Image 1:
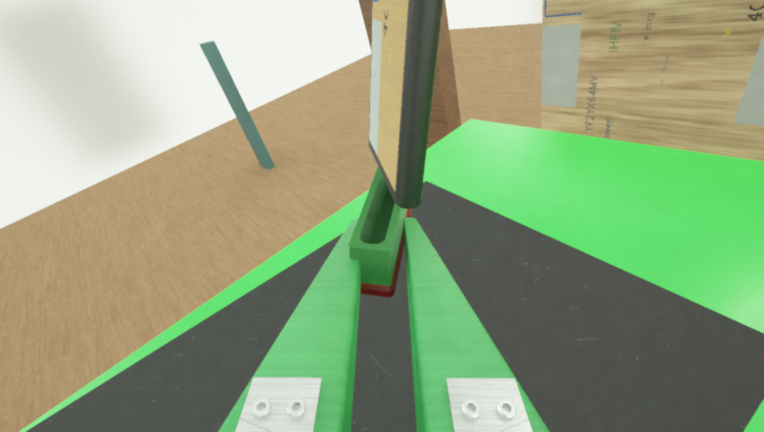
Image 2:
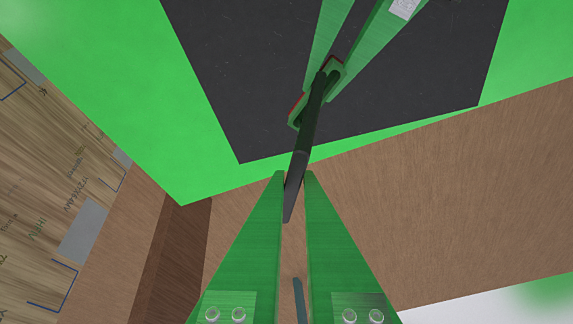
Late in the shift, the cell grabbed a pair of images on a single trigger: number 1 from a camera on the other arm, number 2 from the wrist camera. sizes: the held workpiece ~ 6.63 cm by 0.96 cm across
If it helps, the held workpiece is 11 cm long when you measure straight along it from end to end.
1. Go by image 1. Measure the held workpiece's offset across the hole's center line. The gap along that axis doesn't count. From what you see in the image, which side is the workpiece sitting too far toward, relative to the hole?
The right

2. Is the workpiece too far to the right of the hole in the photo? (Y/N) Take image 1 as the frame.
Y

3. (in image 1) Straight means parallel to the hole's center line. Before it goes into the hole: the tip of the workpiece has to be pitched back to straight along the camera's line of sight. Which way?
Away from the lens

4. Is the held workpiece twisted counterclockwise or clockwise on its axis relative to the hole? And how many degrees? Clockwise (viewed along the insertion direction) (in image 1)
counterclockwise, 21.7 degrees

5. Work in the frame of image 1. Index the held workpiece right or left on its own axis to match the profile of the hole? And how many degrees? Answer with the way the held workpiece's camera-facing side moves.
left, 21.7 degrees

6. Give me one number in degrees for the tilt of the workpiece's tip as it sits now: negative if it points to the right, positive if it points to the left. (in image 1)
+3.6°

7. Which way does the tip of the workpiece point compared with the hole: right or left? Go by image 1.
Left

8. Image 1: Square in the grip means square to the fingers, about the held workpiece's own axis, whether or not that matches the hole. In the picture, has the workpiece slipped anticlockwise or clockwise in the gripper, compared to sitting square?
clockwise

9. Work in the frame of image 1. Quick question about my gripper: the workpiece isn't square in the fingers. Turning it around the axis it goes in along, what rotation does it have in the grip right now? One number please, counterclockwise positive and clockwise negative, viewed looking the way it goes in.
-11.7°

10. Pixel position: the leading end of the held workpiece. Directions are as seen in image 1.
(390, 172)

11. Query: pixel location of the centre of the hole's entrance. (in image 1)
(385, 193)

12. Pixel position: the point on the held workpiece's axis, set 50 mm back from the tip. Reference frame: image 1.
(398, 46)

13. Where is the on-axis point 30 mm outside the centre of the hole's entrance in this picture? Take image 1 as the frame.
(384, 132)

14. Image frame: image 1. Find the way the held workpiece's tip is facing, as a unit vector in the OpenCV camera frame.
[-0.04, 0.86, 0.52]

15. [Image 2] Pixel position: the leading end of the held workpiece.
(312, 105)

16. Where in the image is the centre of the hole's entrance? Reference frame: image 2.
(315, 100)

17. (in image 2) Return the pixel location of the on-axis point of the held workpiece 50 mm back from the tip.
(304, 136)

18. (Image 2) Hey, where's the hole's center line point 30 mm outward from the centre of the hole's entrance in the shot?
(315, 114)

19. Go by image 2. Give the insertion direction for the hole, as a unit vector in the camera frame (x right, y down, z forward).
[0.09, -0.57, 0.82]

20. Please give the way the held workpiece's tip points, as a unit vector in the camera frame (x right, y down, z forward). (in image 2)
[0.20, -0.64, 0.74]

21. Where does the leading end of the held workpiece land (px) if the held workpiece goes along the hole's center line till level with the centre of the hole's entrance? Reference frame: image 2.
(312, 100)

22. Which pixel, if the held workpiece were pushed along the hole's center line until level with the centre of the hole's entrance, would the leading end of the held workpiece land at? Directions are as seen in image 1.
(390, 192)

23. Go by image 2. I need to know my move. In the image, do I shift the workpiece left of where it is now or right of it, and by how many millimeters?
Right of it, 2.5 mm

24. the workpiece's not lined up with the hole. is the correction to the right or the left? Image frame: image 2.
to the right
